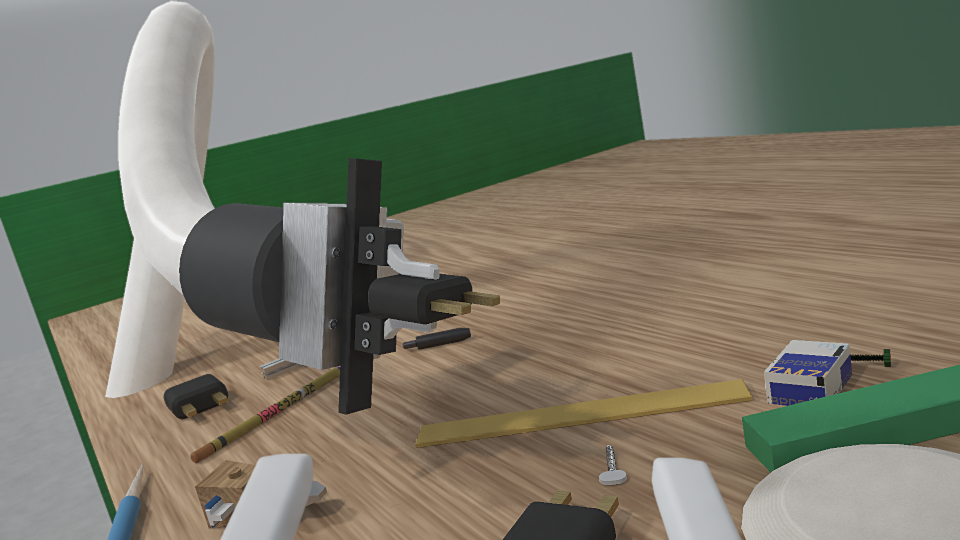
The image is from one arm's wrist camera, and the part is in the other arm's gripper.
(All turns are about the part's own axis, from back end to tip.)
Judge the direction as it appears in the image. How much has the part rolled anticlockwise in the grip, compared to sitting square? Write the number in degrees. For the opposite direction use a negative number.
5
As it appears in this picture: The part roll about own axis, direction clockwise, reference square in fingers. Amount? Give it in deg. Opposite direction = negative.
-5
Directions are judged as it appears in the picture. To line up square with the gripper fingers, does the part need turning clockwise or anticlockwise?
Clockwise
